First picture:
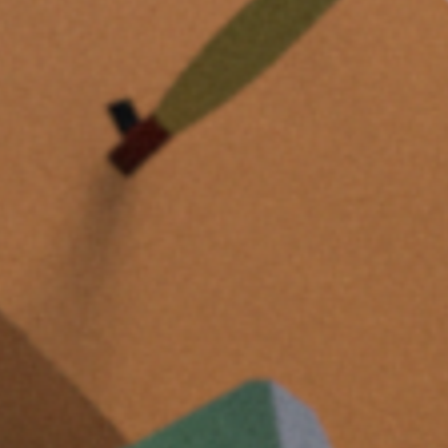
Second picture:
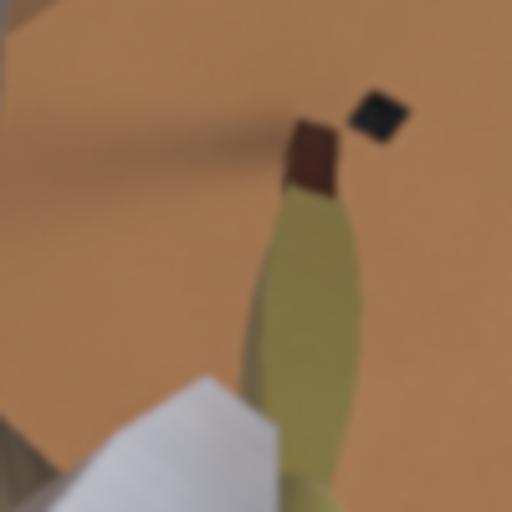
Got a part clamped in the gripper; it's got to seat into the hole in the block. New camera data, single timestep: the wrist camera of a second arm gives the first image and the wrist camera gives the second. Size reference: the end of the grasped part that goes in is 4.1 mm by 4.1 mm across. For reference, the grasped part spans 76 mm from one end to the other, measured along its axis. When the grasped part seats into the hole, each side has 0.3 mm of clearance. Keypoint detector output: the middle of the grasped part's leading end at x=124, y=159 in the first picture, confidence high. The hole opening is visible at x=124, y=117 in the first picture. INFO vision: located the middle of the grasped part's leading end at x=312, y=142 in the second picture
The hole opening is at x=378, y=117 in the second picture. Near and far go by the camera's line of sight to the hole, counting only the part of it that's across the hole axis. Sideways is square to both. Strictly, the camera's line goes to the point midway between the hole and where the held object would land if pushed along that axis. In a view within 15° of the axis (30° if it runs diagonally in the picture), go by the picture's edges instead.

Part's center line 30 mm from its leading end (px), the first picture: x=248, y=44
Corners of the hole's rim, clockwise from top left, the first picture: x=102, y=105, x=129, y=95, x=146, y=128, x=120, y=139
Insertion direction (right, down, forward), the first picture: [-0.50, 0.31, 0.81]
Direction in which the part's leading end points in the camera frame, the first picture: [-0.35, 0.38, 0.86]
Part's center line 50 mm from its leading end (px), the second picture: x=294, y=453
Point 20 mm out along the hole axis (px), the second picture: x=387, y=254
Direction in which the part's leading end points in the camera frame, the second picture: [0.05, -0.57, 0.82]
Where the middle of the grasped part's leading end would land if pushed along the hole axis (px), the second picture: x=312, y=137
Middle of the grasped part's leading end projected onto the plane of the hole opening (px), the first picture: x=121, y=161

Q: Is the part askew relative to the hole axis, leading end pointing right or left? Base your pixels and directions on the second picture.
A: Right

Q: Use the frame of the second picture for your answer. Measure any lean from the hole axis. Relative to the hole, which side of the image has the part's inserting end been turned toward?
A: Right

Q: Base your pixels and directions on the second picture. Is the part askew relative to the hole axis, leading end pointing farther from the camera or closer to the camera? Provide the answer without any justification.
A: Farther

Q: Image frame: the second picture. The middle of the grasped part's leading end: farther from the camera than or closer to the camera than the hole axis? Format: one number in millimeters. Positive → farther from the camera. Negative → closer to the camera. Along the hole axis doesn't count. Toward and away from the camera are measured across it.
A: 1.8

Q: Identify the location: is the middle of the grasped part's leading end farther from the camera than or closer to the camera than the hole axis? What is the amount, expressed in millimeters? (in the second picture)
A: Farther, 1.8 mm

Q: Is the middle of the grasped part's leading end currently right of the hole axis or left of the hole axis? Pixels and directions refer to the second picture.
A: Left

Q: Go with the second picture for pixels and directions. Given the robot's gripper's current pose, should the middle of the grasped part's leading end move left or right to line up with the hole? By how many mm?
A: Right, 5.9 mm

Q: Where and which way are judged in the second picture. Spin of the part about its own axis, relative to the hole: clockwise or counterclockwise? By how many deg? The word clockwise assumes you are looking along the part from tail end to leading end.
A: Can't tell exactly from this view: probably between 1° counterclockwise and 31° counterclockwise. A closer look or another angle would help.
